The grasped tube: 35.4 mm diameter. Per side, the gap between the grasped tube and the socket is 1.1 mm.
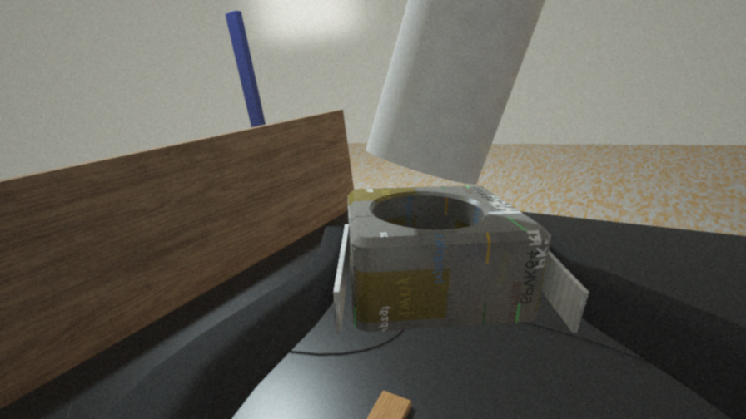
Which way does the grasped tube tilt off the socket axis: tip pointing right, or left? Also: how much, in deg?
left, 16°
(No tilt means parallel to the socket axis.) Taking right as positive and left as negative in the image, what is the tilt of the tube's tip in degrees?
-16°
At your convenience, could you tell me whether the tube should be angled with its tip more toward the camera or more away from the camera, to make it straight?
Away
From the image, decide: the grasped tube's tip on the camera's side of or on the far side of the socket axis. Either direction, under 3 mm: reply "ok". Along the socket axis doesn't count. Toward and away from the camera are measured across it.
camera's side
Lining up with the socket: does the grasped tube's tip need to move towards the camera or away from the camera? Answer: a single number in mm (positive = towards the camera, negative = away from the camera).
-6.7
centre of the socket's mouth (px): [427, 207]
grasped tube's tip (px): [420, 165]
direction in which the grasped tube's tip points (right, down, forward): [-0.28, 0.93, 0.25]
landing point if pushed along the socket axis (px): [418, 213]
